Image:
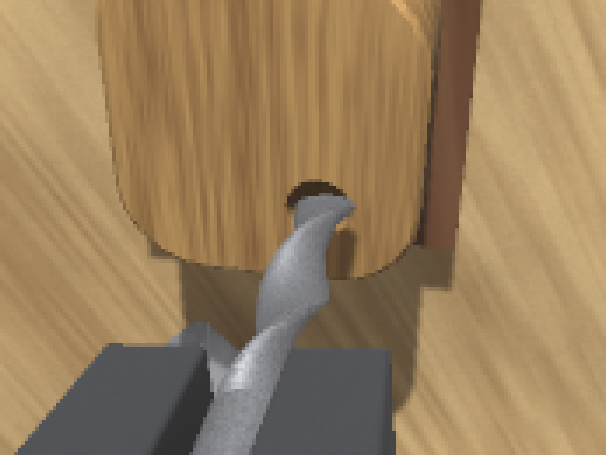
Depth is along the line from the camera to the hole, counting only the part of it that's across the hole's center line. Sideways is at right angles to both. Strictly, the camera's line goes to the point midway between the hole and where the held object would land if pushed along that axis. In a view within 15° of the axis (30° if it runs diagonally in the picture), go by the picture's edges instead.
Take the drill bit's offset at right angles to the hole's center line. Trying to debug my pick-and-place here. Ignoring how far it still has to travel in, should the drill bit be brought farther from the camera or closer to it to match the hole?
Farther
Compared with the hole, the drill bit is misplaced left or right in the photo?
Right
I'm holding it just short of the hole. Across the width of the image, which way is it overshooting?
To the right.
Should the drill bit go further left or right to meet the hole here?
left
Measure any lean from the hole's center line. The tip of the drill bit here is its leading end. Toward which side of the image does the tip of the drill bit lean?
Right
